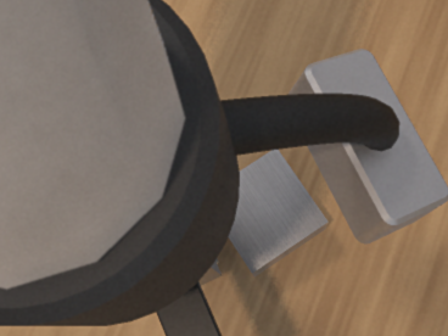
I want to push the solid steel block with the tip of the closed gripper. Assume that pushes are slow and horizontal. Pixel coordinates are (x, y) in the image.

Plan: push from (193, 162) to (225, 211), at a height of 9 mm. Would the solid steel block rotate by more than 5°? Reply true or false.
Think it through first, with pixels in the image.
In the image, it goes mostly down.
The center of mass is at (265, 213).
The push's line passes left of the center of mass.
Pushing down, left of the center of mass, turns it counterclockwise.
Answer: true
